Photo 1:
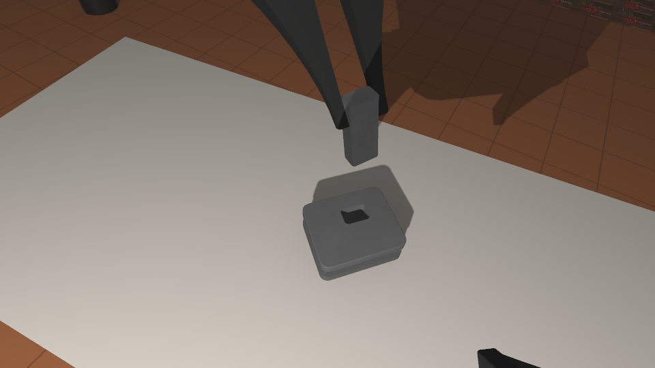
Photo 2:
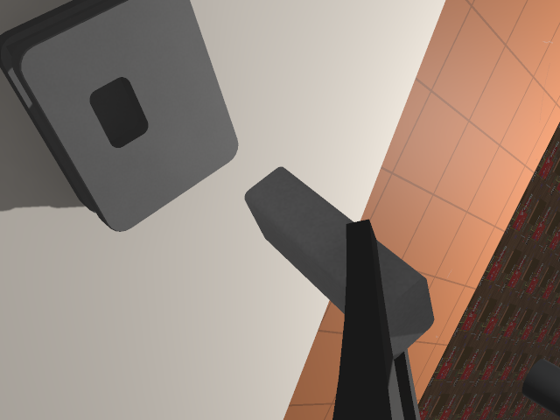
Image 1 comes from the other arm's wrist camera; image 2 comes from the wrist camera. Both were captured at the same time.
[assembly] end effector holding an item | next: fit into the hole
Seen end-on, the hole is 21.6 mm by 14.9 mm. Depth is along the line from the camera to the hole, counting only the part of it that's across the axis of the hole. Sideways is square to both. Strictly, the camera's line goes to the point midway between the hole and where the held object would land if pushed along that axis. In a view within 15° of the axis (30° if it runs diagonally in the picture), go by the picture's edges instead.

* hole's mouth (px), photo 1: (355, 214)
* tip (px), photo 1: (361, 155)
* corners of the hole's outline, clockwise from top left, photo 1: (339, 210), (363, 203), (370, 218), (345, 224)
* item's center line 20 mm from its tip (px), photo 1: (360, 132)
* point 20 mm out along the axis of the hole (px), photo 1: (357, 200)
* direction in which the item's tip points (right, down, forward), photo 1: [0.10, 0.65, 0.76]
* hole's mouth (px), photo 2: (120, 113)
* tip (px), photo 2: (274, 204)
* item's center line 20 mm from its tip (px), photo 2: (325, 249)
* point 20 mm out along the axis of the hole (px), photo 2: (149, 129)
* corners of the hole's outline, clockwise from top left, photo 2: (85, 95), (126, 73), (151, 129), (114, 151)
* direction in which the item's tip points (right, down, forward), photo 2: [-0.57, -0.50, 0.65]
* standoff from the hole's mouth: 76.7 mm
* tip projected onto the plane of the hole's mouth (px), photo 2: (131, 122)
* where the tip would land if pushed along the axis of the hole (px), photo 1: (350, 217)
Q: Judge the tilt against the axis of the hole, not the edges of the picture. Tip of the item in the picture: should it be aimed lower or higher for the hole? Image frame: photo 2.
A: lower
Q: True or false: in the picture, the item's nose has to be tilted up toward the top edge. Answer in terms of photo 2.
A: False
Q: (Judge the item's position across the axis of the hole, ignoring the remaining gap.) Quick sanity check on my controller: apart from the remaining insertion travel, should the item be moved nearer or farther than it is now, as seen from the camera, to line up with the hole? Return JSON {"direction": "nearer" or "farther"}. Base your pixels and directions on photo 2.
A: {"direction": "nearer"}
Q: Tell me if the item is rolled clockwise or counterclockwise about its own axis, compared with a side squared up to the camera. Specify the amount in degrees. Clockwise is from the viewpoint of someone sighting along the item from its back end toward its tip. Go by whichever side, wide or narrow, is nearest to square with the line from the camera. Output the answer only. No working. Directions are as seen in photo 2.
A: 16.2° clockwise
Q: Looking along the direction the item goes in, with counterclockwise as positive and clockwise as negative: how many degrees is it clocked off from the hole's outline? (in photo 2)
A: 8.5°
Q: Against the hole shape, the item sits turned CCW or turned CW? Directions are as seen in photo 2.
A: CCW
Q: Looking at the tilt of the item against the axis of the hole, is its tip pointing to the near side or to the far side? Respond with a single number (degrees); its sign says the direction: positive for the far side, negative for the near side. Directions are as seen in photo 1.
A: -2.2
